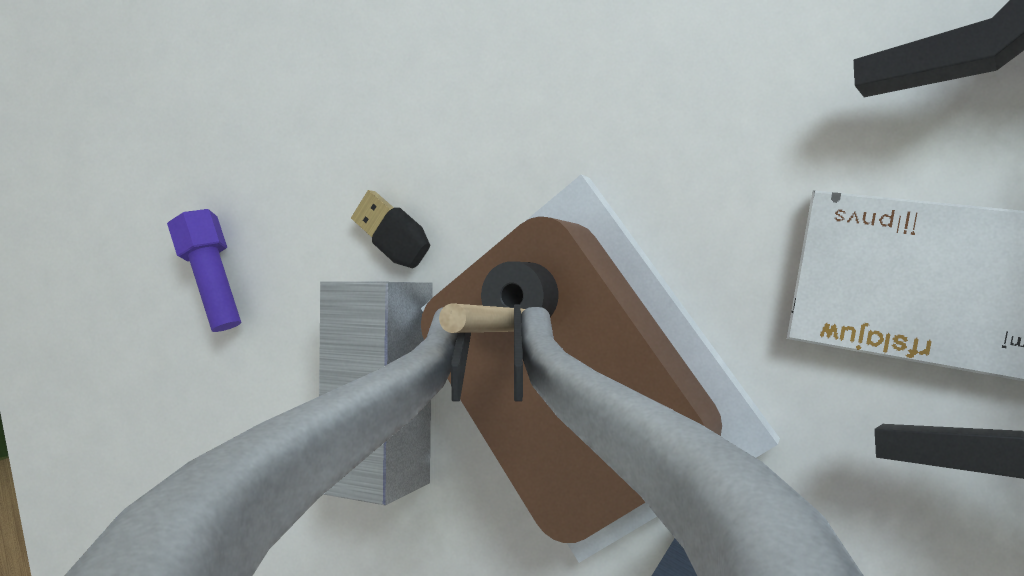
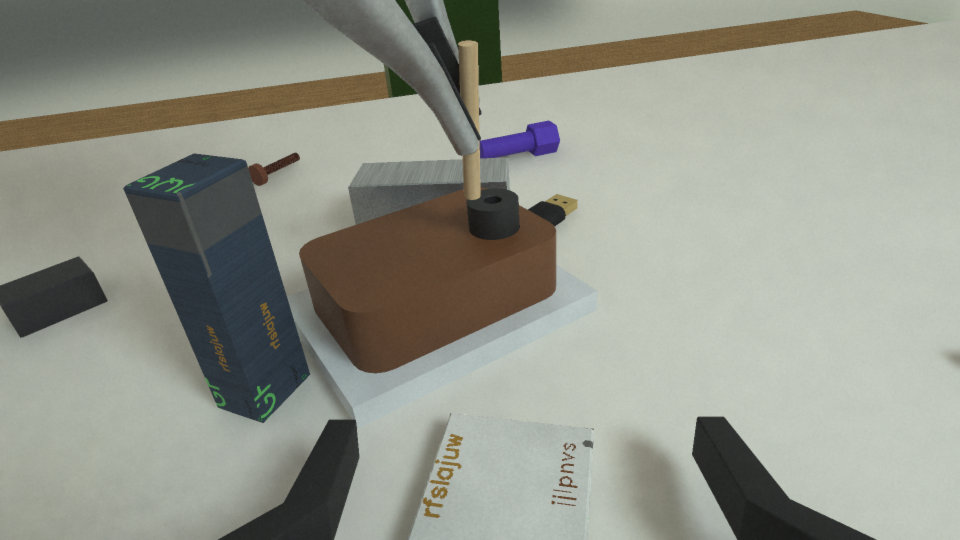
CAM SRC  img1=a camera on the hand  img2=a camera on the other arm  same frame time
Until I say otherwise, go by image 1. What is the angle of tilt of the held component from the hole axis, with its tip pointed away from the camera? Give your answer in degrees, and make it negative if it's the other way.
6

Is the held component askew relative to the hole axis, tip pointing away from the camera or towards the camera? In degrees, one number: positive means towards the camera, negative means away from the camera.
-6
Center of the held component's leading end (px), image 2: [472, 195]
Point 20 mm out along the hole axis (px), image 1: [475, 297]
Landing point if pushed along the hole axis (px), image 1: [539, 319]
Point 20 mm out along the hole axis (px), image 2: [488, 141]
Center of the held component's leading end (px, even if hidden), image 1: [531, 320]
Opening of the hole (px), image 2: [492, 199]
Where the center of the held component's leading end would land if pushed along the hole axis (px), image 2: [473, 210]

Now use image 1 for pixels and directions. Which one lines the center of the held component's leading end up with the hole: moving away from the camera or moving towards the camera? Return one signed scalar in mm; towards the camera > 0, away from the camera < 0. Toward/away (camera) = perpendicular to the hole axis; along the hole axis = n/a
-7.2

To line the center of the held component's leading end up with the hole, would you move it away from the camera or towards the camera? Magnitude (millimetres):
Away, 7.2 mm

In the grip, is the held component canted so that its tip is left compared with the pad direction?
No

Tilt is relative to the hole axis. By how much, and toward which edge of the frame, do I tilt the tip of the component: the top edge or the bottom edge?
3° toward the top edge

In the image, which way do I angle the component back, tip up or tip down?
Tip up
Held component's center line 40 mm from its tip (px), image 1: [467, 318]
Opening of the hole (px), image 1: [511, 295]
